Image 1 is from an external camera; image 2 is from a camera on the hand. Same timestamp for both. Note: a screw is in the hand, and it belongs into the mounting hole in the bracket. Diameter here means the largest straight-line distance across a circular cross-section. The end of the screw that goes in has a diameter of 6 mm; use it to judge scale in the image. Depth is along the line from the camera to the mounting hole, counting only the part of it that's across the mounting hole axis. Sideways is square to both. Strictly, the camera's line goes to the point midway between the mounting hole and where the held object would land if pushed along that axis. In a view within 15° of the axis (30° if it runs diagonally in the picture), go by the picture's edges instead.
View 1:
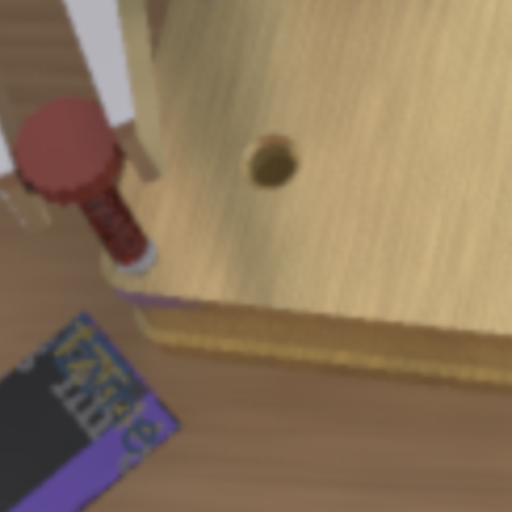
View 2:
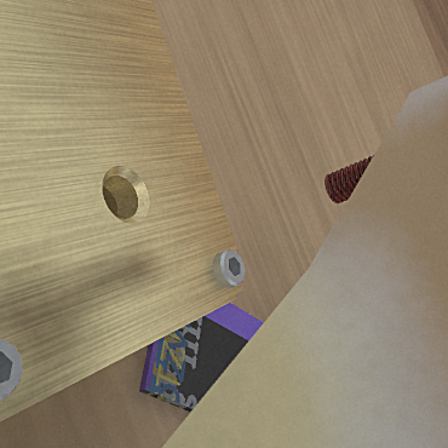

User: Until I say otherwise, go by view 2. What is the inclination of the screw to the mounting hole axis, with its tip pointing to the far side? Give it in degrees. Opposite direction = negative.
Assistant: 1

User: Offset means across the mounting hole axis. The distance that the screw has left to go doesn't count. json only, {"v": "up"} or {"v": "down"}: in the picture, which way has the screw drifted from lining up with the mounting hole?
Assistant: {"v": "down"}

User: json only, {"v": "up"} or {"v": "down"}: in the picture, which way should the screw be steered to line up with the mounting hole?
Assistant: {"v": "up"}

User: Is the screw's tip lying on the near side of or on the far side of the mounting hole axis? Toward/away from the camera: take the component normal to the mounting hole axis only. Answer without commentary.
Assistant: Far side

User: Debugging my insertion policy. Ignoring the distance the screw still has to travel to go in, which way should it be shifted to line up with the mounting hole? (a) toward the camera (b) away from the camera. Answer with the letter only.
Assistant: a
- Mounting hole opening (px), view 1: (270, 162)
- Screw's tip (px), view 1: (128, 247)
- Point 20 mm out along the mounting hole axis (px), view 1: (240, 105)
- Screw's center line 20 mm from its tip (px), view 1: (93, 188)
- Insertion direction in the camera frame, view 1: [0.10, 0.51, 0.86]
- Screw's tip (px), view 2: (332, 189)
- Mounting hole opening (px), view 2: (126, 194)
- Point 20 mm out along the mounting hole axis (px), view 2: (232, 148)
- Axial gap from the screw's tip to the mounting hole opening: 22 mm
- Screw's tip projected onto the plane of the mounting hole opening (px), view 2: (235, 228)
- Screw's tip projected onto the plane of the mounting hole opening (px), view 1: (166, 305)
